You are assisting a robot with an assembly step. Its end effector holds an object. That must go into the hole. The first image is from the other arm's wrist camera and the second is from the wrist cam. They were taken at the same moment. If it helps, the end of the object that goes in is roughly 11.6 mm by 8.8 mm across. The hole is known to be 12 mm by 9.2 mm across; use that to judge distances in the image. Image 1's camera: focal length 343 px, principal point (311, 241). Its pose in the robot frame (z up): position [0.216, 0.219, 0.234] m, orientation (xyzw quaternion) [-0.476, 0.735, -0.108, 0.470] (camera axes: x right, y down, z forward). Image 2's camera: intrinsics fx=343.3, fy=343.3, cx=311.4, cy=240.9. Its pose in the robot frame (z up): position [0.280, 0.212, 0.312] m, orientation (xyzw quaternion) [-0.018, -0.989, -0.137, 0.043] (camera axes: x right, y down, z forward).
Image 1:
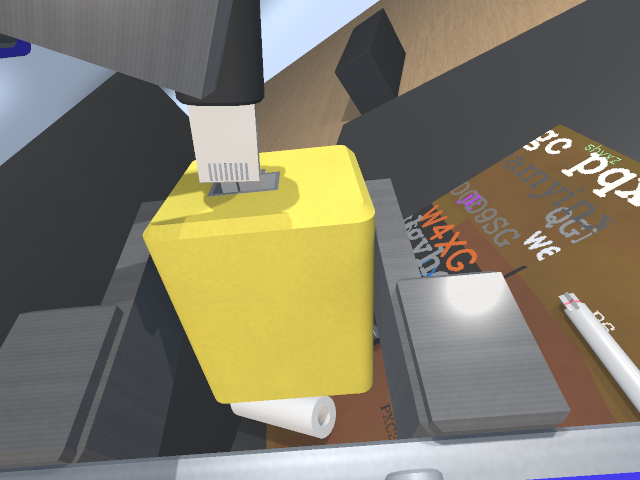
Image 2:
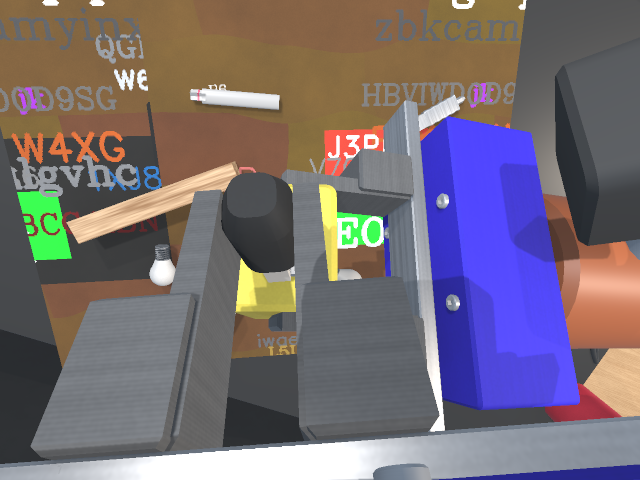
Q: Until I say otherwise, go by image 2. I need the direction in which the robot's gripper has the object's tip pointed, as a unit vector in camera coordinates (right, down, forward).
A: [0.04, 0.37, 0.93]
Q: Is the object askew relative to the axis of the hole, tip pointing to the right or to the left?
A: Right
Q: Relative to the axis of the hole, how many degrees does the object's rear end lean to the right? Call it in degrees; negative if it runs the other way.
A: -3
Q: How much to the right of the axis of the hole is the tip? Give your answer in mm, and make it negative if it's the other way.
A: -2
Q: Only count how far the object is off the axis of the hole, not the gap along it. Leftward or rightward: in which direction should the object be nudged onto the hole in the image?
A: Rightward
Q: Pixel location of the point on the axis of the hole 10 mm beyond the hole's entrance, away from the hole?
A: (284, 245)
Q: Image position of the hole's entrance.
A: (286, 254)
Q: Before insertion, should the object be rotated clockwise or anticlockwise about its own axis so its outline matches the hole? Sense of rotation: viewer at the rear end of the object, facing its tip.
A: Clockwise
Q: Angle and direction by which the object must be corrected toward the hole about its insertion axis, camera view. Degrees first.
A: 5° clockwise
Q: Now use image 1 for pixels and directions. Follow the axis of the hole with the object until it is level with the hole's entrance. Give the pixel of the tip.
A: (232, 180)
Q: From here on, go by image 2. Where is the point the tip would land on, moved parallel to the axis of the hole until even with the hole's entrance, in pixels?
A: (279, 263)
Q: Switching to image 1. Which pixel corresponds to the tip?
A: (231, 176)
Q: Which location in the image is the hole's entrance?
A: (245, 183)
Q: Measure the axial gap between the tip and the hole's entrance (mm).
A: 1 mm
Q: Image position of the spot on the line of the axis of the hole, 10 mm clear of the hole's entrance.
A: (234, 134)
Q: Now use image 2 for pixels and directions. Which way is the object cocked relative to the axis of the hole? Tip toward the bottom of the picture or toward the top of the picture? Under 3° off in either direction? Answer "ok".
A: Down
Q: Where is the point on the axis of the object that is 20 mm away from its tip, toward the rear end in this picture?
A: (268, 237)
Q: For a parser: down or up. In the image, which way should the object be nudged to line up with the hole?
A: up
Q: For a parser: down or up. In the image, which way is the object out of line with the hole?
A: down
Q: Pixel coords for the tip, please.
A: (279, 263)
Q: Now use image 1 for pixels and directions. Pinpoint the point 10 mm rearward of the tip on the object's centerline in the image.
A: (226, 126)
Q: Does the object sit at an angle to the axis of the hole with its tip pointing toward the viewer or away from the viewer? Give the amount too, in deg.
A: Toward, 1°
